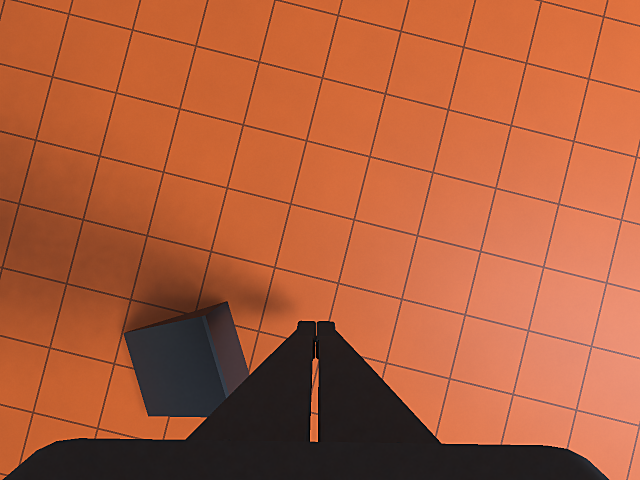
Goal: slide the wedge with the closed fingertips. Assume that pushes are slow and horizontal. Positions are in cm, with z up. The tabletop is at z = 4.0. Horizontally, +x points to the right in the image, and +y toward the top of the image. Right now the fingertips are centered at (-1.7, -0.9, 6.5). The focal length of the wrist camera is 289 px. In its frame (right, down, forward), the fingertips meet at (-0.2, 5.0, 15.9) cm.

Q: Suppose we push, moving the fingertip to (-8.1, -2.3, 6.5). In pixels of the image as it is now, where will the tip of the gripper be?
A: (198, 354)

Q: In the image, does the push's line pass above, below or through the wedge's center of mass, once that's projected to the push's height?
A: Above it

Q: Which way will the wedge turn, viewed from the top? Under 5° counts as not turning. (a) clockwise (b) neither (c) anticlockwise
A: c
